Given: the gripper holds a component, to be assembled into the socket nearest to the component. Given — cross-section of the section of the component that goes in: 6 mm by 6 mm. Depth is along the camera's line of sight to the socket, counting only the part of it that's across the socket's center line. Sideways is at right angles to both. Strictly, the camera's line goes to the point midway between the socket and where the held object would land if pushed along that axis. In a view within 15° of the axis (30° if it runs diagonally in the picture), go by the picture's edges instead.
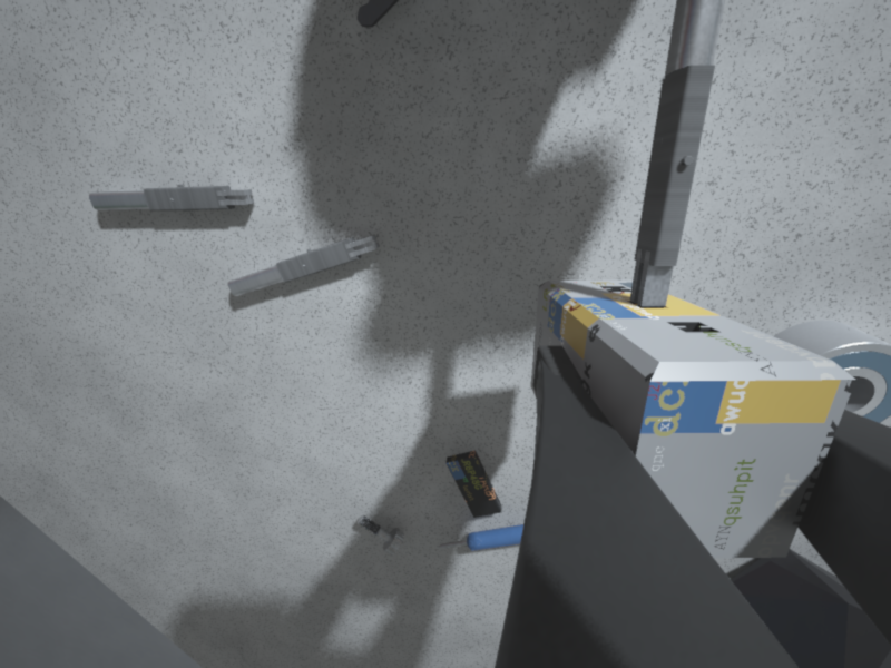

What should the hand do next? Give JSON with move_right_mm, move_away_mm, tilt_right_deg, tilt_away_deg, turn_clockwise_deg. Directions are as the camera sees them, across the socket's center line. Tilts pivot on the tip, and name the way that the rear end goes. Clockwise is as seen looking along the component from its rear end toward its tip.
{"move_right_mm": 0.1, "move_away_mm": -0.1, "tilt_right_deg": 0, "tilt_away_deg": 0, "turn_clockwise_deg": 0}
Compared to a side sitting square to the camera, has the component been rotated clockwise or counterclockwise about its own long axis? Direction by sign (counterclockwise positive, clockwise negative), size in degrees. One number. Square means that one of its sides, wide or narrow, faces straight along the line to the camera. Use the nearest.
29.5
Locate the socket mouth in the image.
[647, 304]
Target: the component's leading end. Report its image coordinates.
[647, 303]
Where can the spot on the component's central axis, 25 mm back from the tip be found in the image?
[665, 196]
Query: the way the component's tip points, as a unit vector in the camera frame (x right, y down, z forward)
[0.01, 0.94, 0.33]
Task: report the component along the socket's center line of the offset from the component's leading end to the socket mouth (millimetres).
0.2
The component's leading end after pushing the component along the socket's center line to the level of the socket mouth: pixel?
[647, 304]
